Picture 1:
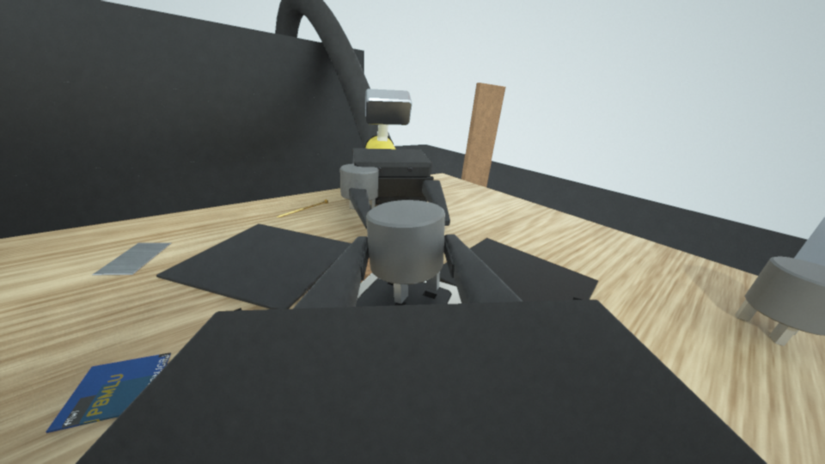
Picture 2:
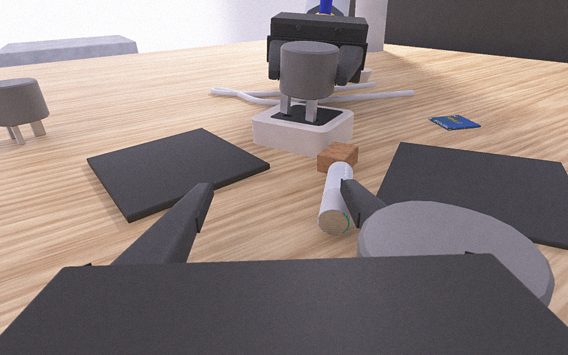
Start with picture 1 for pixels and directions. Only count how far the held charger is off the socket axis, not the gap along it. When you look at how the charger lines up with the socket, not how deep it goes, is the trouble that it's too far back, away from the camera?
Yes

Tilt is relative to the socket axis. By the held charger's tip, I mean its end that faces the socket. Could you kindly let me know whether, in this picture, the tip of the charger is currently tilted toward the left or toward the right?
The tip is tilted toward the right.

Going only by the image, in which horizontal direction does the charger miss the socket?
Rightward

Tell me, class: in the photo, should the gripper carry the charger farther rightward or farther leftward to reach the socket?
It should carry it farther leftward.

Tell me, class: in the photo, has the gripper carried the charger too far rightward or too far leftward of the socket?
It has carried it too far rightward.

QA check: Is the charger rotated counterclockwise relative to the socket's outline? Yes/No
No

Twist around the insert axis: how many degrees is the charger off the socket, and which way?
2.7°, clockwise

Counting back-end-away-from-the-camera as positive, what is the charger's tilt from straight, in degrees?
2.6 degrees

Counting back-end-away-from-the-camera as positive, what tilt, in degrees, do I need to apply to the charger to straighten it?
-2.6 degrees
